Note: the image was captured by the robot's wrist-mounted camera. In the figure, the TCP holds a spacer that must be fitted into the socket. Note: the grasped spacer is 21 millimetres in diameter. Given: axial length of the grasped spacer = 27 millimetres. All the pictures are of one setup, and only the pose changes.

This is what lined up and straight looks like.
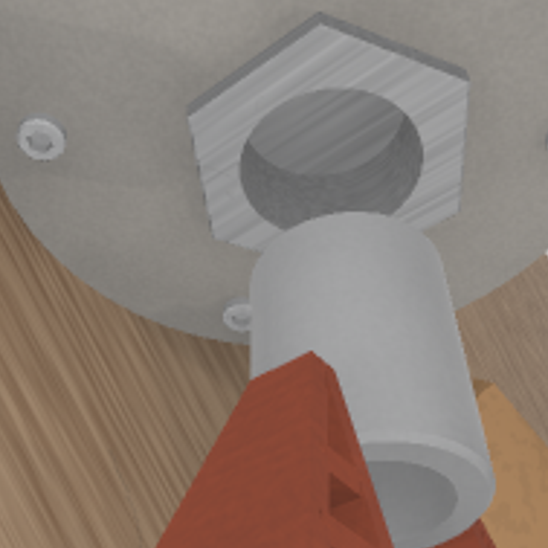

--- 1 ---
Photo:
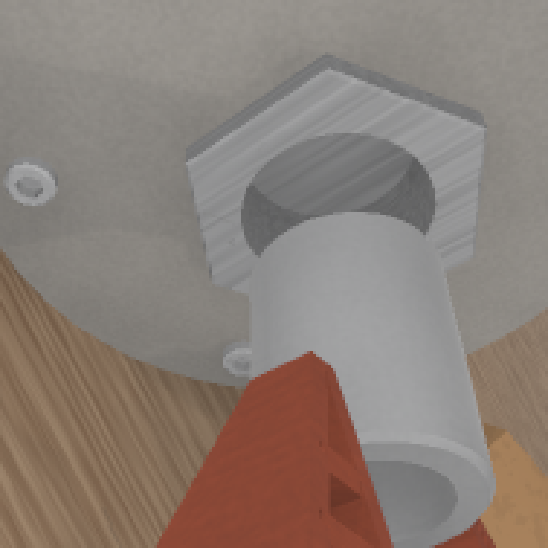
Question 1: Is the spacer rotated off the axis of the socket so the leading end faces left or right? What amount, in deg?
0.0 degrees
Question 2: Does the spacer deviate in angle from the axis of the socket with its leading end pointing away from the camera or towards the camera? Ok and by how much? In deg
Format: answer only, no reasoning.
0.0 degrees
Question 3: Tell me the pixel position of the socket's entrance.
(337, 215)
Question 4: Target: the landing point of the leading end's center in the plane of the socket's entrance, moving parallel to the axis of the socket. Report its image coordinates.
(336, 214)
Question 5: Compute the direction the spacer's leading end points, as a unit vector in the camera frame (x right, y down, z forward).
[0.01, -0.74, 0.67]
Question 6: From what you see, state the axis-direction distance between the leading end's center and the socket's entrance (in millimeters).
12.2

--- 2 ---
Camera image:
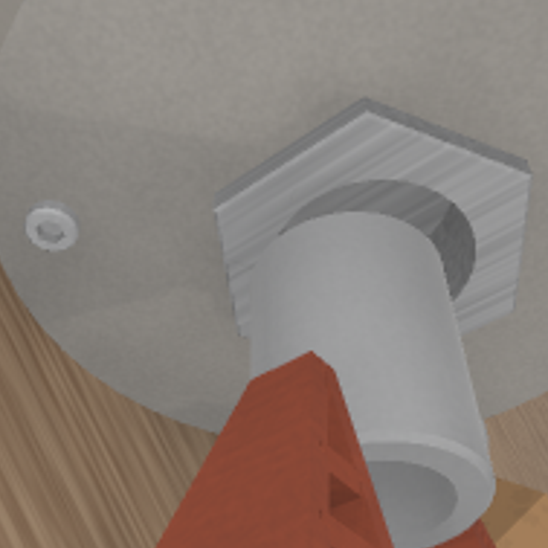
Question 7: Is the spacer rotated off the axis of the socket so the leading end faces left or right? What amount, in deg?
0.3 degrees left
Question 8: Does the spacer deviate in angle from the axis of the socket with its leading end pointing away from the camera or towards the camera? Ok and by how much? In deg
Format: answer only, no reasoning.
3.4 degrees towards
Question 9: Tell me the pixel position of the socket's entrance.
(371, 265)
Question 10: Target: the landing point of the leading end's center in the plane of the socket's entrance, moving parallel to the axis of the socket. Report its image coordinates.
(342, 260)
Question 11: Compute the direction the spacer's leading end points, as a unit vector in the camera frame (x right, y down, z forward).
[0.01, -0.74, 0.67]
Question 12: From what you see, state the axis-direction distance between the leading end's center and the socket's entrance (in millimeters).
4.4

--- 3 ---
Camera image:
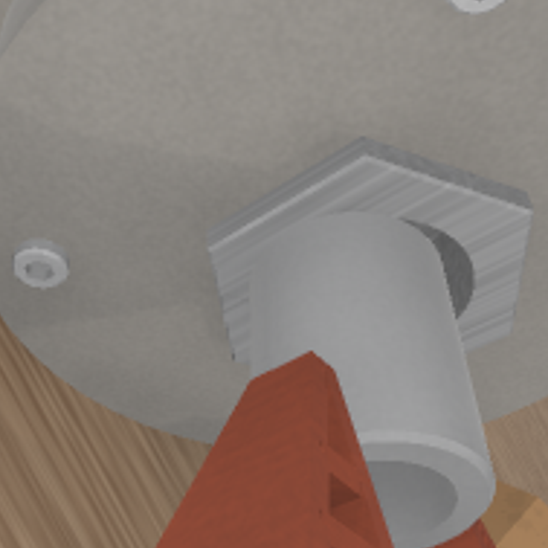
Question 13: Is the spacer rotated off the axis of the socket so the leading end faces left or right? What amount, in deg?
0.5 degrees right
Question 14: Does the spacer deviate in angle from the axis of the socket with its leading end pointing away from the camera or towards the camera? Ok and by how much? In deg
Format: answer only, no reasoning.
1.8 degrees away
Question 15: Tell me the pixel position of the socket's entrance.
(369, 295)
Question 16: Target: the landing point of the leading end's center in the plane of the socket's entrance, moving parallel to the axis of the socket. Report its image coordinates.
(345, 283)
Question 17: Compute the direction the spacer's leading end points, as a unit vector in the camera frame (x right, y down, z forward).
[0.01, -0.74, 0.67]
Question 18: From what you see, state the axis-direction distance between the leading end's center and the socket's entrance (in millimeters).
0.5

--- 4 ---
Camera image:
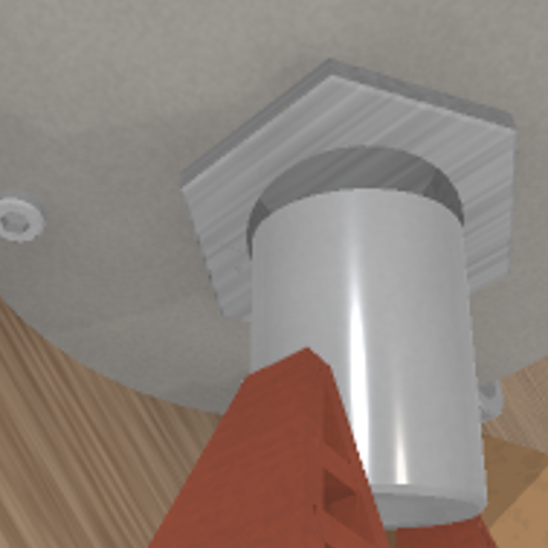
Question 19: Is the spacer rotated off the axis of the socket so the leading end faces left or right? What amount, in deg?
5.3 degrees right
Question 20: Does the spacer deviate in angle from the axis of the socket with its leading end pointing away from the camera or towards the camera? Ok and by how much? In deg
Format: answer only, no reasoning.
20.0 degrees towards
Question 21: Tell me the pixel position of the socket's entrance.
(353, 235)
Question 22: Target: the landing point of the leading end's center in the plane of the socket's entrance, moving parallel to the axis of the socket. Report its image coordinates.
(351, 216)
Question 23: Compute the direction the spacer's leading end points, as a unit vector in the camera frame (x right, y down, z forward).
[0.02, -0.93, 0.36]
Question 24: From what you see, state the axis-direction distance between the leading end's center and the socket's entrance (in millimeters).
4.2

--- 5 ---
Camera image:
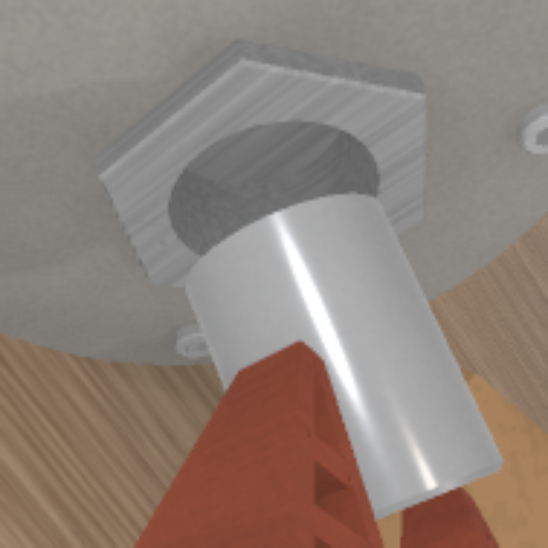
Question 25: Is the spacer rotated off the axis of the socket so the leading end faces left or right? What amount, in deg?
10.2 degrees left
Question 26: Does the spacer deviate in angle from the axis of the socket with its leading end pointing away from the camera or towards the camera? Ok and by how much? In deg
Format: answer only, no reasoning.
17.8 degrees towards
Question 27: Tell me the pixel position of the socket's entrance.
(274, 202)
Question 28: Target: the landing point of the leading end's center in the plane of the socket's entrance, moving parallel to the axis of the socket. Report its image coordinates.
(268, 184)
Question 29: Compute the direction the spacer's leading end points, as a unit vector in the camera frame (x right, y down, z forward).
[-0.36, -0.89, 0.27]
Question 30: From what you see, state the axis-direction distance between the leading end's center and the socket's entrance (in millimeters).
9.1

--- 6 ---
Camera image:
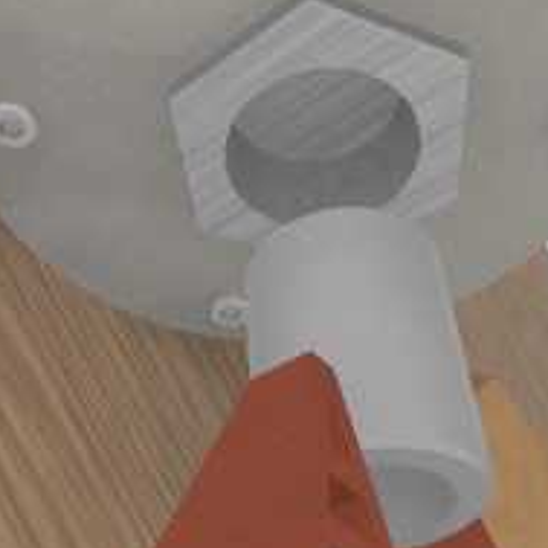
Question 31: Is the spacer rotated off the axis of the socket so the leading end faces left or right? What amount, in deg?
0.4 degrees left
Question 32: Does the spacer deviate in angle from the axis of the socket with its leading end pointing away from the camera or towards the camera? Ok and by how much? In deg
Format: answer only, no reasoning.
1.5 degrees towards
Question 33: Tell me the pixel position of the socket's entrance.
(321, 155)
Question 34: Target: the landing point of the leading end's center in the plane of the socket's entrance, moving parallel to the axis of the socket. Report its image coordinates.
(328, 181)
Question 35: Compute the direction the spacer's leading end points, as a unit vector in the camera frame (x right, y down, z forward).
[-0.01, -0.77, 0.63]
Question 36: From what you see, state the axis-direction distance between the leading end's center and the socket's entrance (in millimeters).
16.8

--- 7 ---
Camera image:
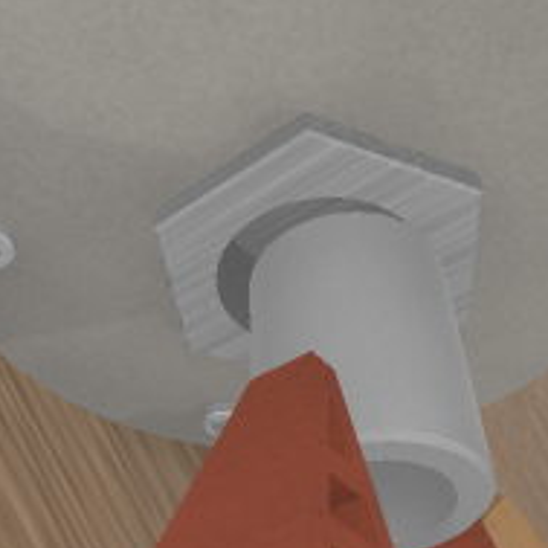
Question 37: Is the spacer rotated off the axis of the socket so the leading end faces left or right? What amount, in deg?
0.1 degrees left
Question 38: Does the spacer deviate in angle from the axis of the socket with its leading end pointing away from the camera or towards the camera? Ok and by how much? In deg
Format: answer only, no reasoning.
0.2 degrees away
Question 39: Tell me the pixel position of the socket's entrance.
(321, 280)
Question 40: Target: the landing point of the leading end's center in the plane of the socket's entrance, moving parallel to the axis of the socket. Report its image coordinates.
(344, 282)
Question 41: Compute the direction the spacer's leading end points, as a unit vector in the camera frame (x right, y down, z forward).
[0.01, -0.74, 0.67]
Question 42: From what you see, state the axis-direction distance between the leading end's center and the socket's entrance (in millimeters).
0.6
